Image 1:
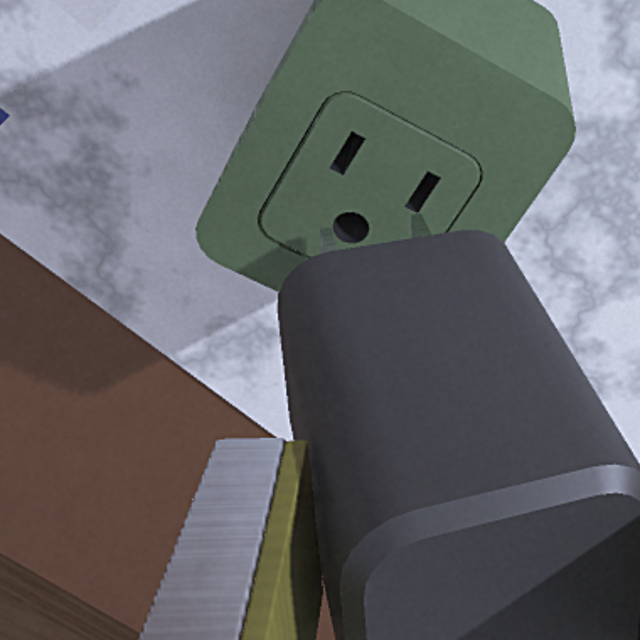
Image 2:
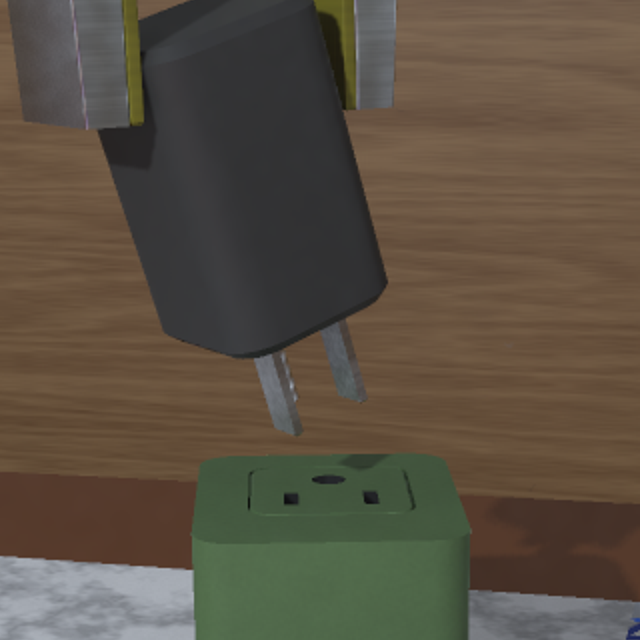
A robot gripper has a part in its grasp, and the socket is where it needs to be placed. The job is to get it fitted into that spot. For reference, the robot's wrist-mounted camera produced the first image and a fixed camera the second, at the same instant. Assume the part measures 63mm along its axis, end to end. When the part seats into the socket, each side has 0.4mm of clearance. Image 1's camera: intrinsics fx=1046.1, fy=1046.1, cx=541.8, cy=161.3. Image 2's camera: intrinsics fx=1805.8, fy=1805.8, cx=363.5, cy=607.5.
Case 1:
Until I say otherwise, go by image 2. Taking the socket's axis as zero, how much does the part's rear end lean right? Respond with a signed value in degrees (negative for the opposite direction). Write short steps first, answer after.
Tip at (304, 409)
50 mm back along its center line: (214, 106)
If it were straight, that would be at (300, 87)
The difference has a component of 84.5 px left
At about 6.67 px/mm, that's 84.5 / 6.67 = 12.7 mm
Its rear end leans asin(12.7 / 50) = 15° that way, so its tip points right
Answer: -15
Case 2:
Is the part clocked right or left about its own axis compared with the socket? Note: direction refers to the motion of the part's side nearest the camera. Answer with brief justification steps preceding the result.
Across its tip, its midline runs from (269, 427) to (339, 391)
Matched to the socket, that would run from (262, 421) to (347, 397)
So it's rolled about 31° right
Answer: Right
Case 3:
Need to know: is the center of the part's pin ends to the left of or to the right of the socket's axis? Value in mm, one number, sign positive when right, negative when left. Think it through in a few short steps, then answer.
Tip at (304, 409), socket at (330, 489)
Gap along the axis ≈ 12.6 mm
Pushed straight in, it lands at (305, 484)
Its miss has a component of 24.1 px left
Scale that way ≈ 6.14 px/mm
Offset = 24.1 / 6.14 = 3.9 mm
Answer: -3.9
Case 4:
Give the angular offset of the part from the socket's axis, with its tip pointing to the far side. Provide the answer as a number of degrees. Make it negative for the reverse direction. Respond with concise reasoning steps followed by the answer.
If it were straight, the part would be seen about 77° from end-on
It's seen about 68° from end-on
Its rear end leans 77 - 68 = 9° to the near side, so its tip points to the far side
Answer: 9
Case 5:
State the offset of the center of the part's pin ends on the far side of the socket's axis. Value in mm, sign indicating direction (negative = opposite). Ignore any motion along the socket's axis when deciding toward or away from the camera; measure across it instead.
3.0
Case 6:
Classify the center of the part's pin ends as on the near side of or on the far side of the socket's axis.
Far side
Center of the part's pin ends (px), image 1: (373, 269)
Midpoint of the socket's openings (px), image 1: (369, 198)
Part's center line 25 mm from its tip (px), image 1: (414, 375)
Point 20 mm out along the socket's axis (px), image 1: (353, 270)
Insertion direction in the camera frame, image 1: [-0.04, -0.45, 0.89]
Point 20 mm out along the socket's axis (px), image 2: (328, 367)
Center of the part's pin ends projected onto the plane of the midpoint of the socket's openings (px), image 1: (381, 225)
